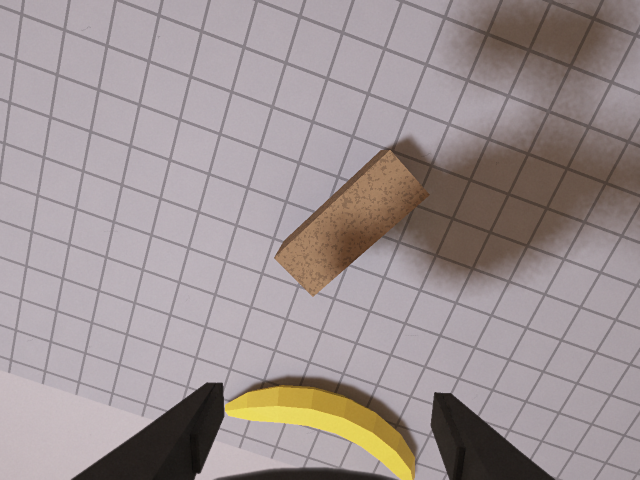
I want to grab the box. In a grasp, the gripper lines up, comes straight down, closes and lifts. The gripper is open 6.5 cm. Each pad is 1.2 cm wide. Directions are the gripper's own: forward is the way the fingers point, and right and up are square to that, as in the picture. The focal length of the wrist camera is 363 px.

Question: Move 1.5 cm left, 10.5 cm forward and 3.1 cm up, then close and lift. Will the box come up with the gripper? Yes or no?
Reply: No
